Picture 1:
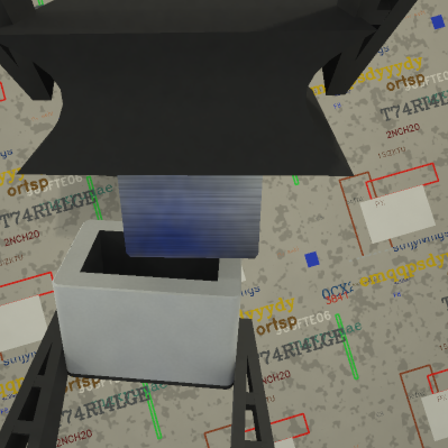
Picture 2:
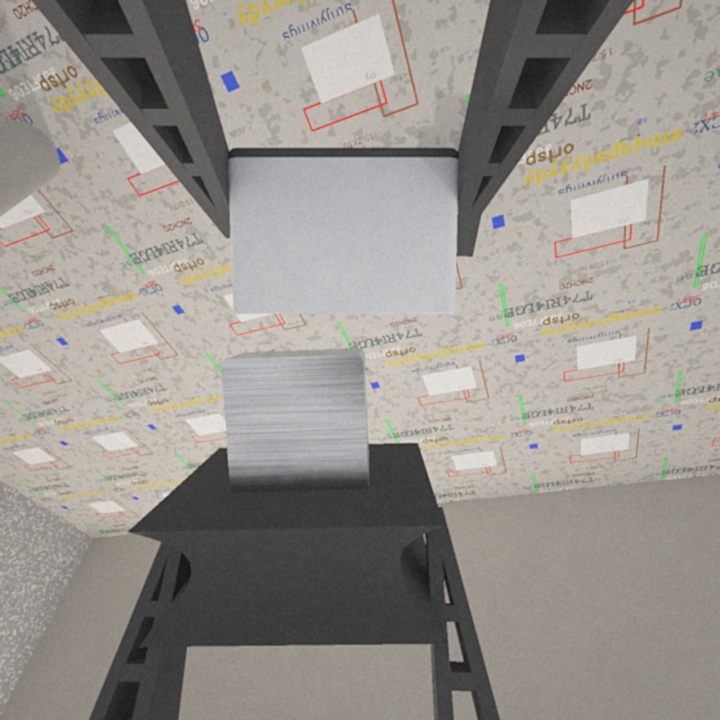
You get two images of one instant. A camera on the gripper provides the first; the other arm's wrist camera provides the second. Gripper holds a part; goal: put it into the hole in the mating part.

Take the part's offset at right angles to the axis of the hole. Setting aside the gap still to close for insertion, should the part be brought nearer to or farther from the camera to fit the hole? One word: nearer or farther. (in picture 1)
farther

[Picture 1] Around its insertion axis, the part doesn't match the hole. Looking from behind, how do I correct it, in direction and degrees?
Clockwise by 2°

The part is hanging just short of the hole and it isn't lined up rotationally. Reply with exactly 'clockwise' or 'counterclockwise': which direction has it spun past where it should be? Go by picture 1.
counterclockwise

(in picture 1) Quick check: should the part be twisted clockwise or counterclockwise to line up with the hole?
clockwise

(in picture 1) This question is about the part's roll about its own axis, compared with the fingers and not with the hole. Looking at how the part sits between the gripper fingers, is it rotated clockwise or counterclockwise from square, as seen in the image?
Clockwise

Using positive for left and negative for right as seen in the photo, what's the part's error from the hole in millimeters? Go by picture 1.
-10.0 mm

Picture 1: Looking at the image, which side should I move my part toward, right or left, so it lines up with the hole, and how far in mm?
Left, 10.0 mm

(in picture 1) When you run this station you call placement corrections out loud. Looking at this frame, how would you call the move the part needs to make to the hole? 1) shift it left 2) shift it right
1

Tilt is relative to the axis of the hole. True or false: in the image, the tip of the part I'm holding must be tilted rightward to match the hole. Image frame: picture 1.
False

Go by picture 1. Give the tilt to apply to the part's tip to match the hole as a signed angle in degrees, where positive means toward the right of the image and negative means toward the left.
-2°

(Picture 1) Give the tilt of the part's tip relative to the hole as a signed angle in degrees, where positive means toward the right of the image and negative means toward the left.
+2°
